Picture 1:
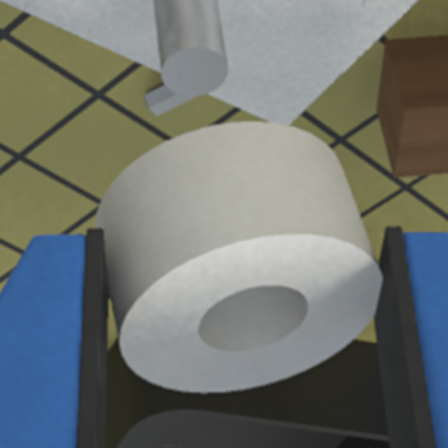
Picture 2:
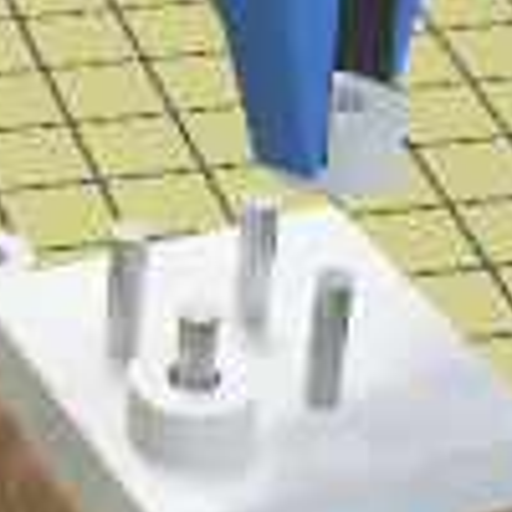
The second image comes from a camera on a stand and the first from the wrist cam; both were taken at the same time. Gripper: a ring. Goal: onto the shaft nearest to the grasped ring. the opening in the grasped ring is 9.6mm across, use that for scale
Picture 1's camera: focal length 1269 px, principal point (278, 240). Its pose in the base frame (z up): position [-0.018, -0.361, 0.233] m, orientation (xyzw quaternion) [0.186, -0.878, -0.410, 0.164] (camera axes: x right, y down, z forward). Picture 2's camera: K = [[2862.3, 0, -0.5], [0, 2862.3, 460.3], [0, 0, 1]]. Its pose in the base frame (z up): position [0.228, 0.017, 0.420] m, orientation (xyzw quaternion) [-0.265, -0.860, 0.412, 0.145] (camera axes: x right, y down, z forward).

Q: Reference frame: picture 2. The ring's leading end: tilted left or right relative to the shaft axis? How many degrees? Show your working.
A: Leading end at (328, 165)
10 mm back along its center line: (338, 113)
If it were straight, that would be at (334, 115)
The difference has a component of 3.8 px right
At about 5.97 px/mm, that's 3.8 / 5.97 = 0.6 mm
Its tail end leans asin(0.6 / 10) = 3° that way, so its leading end points left
Answer: Left, 3°
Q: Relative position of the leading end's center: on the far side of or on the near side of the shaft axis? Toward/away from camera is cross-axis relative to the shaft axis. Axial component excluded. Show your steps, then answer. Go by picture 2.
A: Picture 2: leading end at (328, 165), shaft at (335, 277)
Picture 1: leading end at (221, 207), shaft at (194, 72)
Let g be the gap along the axis, d the offset away from picture 2's camera, and s the offset to the right in picture 2
s ≈ -3.6 mm
In picture 2 it looks 18.7 mm out along the axis: 0.83 g + 0.56 d = 18.7
In picture 1 it looks 0.7 mm across the axis (right is positive): 0.96 d + 0.27 s = 0.7
Solving: g = 21.4 mm, d = 1.7 mm
Answer: Far side
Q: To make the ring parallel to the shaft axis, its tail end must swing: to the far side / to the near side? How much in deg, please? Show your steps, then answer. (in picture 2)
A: Leading end at (328, 165)
10 mm back along its center line: (338, 113)
If it were straight, that would be at (334, 115)
The difference has a component of 3.1 px to the far side
At about 3.08 px/mm, that's 3.1 / 3.08 = 1.0 mm
Its tail end leans asin(1.0 / 10) = 6° that way, so its leading end points to the near side
Answer: Near side, 6°
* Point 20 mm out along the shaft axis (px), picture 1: (215, 222)
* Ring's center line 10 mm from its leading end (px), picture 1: (247, 296)
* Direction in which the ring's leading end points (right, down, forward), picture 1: [-0.25, -0.78, 0.57]
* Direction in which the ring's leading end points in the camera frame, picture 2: [-0.11, 0.83, 0.54]
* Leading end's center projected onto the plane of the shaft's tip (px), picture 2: (315, 270)
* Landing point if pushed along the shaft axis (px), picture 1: (198, 43)
